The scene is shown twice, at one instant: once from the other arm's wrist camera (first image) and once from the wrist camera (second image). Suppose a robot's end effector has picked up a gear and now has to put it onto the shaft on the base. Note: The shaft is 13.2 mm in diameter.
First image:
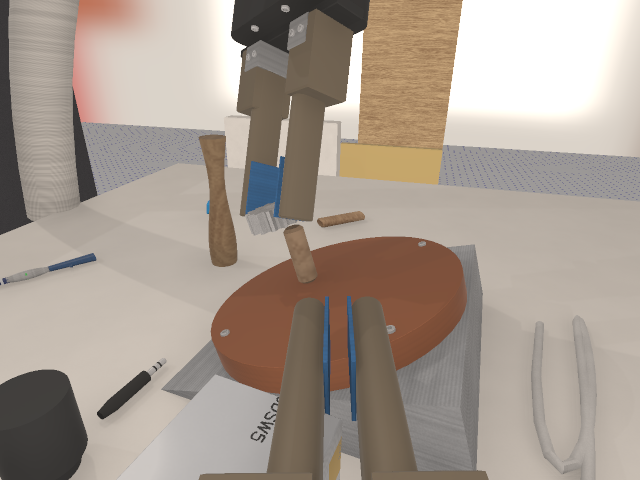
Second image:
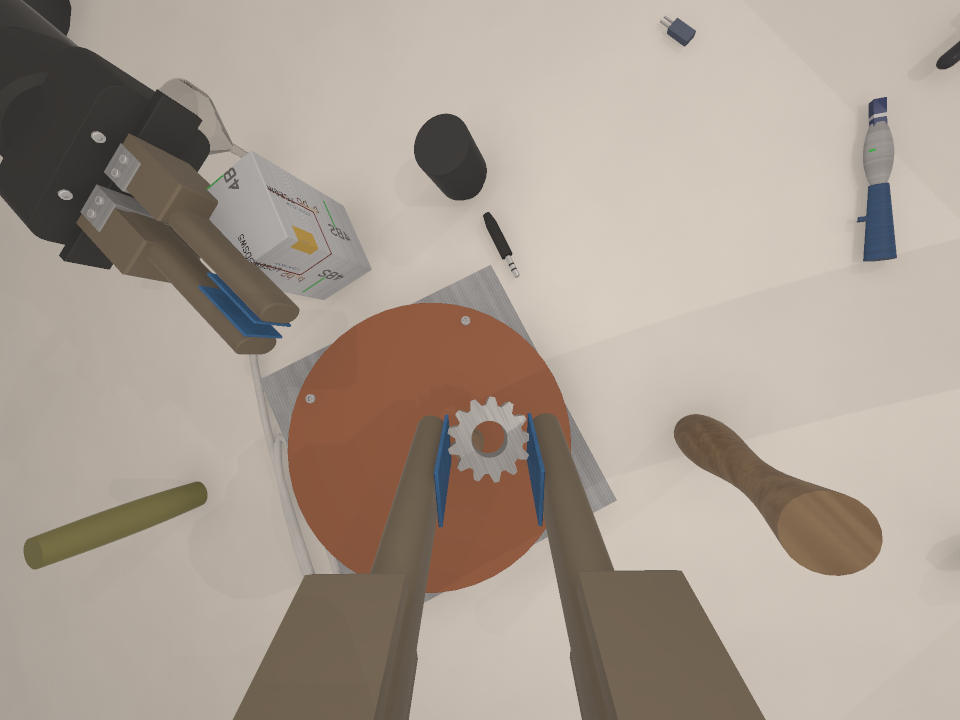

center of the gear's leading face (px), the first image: (276, 225)
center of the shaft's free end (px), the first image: (292, 227)
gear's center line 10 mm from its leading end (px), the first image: (271, 210)
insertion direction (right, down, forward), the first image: [0.26, 0.92, 0.30]
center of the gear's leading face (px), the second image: (487, 436)
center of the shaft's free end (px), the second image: (467, 448)
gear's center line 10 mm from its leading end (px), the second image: (489, 438)
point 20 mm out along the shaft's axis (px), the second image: (465, 454)
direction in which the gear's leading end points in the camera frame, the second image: [-0.03, 0.12, 0.99]
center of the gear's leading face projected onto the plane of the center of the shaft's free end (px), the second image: (487, 435)
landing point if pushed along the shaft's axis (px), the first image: (278, 229)

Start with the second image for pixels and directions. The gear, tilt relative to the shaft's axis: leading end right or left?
left

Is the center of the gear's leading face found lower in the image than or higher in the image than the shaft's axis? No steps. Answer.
higher

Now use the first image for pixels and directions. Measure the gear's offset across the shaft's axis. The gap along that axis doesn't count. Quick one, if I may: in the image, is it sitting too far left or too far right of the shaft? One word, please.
left
